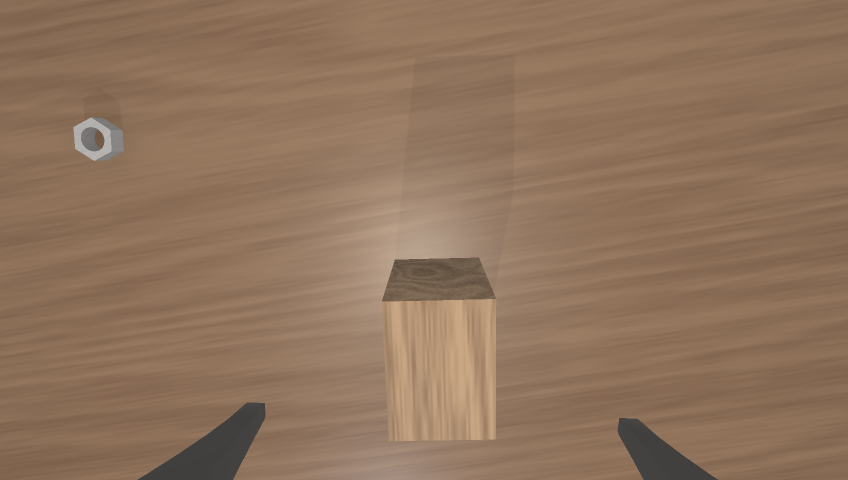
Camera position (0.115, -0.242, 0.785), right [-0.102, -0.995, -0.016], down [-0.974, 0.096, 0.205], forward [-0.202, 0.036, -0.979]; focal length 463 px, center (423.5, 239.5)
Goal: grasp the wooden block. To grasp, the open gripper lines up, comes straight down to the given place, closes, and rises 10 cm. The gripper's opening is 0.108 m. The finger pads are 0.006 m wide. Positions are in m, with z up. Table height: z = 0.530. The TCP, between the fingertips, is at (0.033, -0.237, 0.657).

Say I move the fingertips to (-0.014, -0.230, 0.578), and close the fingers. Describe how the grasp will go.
It's held firmly, and lifts cleanly.

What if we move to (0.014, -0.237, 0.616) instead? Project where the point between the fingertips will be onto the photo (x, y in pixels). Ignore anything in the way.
(441, 400)

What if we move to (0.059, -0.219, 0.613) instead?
(385, 294)

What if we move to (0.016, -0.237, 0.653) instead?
(445, 455)

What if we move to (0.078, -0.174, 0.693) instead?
(134, 348)

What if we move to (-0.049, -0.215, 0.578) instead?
(409, 474)

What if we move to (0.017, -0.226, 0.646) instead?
(411, 442)

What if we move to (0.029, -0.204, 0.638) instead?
(346, 403)
